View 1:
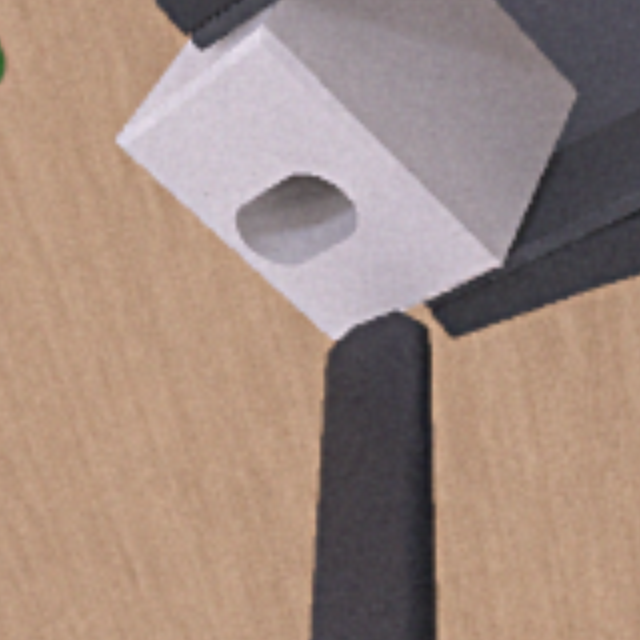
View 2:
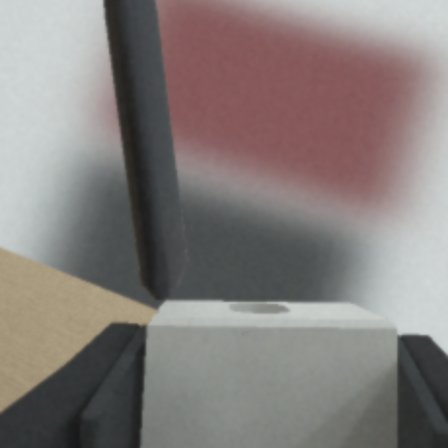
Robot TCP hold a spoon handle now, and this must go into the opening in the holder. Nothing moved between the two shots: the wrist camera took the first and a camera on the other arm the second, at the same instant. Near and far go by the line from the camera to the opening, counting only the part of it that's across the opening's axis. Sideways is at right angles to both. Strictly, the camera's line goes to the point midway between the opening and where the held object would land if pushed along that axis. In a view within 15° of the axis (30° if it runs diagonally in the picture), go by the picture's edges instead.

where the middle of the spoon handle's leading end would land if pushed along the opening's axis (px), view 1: x=386, y=311
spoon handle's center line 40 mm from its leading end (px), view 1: x=374, y=557
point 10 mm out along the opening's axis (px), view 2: x=260, y=255
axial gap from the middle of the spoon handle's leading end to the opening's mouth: 3 mm
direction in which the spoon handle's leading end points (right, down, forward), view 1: [-0.01, -0.66, 0.75]
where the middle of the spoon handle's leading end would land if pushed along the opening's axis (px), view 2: x=166, y=306
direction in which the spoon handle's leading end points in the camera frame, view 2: [0.09, 0.98, 0.18]
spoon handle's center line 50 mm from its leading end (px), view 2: x=134, y=31
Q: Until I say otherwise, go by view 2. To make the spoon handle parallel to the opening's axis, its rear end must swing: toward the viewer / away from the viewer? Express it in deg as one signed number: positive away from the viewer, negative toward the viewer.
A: 20
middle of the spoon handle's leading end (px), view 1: x=378, y=327
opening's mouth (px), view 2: x=258, y=307
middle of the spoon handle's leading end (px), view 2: x=167, y=289
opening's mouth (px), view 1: x=295, y=221
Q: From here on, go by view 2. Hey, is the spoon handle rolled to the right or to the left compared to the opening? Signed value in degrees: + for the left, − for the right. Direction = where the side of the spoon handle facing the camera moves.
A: 18
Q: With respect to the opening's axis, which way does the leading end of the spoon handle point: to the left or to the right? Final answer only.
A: right
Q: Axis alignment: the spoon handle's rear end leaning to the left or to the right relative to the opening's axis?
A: left
